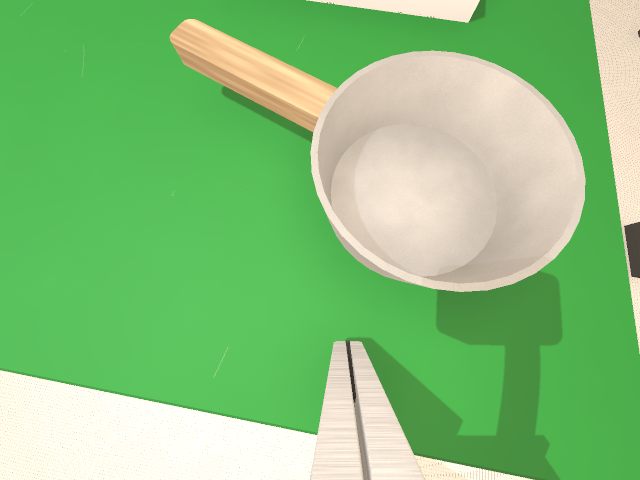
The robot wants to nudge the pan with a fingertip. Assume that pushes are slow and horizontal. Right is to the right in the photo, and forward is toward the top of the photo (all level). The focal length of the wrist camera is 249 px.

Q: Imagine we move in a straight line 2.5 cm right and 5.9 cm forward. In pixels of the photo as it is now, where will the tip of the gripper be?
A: (387, 238)

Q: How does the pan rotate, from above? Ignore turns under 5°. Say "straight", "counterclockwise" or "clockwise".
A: straight

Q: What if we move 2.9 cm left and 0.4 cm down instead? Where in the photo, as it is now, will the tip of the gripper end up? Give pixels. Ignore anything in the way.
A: (293, 342)
